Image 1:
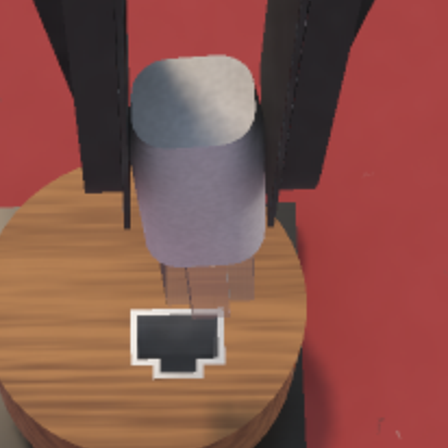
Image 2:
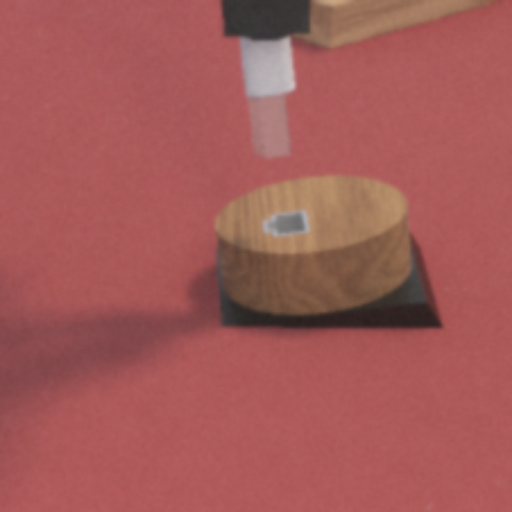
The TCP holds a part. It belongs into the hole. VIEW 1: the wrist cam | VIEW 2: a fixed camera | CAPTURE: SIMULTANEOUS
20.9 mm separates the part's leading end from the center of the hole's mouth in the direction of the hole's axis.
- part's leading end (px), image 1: (210, 280)
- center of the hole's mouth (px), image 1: (177, 336)
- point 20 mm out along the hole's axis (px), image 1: (180, 273)
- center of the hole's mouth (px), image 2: (289, 223)
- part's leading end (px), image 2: (276, 151)
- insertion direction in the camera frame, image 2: [0.13, 0.81, 0.57]
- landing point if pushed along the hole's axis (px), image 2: (284, 230)
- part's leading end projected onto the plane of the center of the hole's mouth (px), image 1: (204, 345)
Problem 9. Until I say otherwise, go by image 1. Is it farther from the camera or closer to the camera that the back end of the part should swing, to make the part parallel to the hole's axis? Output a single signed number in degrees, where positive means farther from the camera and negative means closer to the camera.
1
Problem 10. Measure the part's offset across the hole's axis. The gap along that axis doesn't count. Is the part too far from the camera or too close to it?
Too close to the camera, by 1.2 mm.
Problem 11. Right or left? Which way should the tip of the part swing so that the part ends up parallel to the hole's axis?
left
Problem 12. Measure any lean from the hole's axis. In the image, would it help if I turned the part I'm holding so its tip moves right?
No
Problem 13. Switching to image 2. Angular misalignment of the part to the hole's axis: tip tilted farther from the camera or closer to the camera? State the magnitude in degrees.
closer, 5°
